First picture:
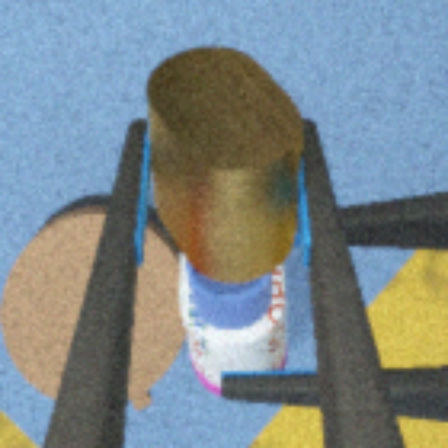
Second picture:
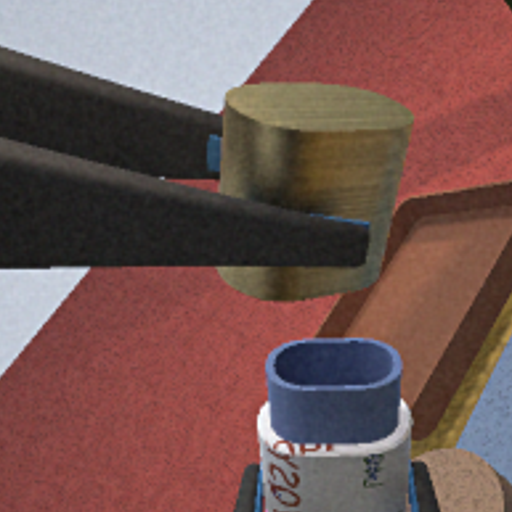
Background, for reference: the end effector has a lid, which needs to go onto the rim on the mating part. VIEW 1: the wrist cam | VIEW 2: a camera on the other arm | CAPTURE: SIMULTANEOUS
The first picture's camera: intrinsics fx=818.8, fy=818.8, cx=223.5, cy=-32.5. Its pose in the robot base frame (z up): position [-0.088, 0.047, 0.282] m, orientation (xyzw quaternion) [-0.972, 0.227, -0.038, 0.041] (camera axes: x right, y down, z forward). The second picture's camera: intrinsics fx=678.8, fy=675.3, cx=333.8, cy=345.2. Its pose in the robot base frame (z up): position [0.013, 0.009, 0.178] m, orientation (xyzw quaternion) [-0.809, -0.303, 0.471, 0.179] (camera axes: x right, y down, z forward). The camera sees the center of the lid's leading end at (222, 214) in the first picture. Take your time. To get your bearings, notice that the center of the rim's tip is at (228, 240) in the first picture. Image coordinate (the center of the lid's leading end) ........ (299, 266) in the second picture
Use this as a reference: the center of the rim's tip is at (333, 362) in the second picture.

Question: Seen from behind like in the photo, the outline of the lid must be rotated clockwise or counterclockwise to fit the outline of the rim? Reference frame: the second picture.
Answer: clockwise
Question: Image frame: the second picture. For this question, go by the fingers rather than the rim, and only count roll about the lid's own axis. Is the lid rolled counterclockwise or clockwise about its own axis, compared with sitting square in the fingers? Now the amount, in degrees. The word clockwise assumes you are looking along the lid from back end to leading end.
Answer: 29.8° counterclockwise
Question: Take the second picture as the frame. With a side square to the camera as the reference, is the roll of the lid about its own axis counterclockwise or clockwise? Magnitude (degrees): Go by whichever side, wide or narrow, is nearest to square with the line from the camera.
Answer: 31.8° counterclockwise
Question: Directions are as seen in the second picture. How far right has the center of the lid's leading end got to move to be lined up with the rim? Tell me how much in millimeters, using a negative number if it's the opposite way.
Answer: 6
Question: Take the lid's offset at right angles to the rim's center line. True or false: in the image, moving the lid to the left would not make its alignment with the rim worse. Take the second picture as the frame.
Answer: False
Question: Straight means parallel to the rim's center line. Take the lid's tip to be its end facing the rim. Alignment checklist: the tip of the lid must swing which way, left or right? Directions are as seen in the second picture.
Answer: right
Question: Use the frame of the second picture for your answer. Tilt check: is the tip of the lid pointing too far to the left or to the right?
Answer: left
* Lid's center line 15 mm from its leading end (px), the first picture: (222, 156)
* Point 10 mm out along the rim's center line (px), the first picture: (225, 215)
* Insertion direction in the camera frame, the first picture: [0.06, 0.71, 0.70]
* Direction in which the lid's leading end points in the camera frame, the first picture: [0.00, 0.82, 0.57]
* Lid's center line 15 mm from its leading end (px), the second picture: (310, 184)
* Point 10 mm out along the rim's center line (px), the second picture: (332, 316)
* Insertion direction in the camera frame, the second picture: [0.02, 0.84, 0.54]
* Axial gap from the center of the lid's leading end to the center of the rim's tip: 20 mm
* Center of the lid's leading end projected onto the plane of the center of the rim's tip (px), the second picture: (304, 363)
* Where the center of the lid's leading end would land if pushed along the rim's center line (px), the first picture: (229, 266)
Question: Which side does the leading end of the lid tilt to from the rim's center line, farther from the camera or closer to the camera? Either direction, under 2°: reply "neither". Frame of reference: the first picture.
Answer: Closer
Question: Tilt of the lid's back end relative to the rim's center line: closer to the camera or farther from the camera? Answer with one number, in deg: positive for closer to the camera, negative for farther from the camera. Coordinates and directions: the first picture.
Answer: -9.3
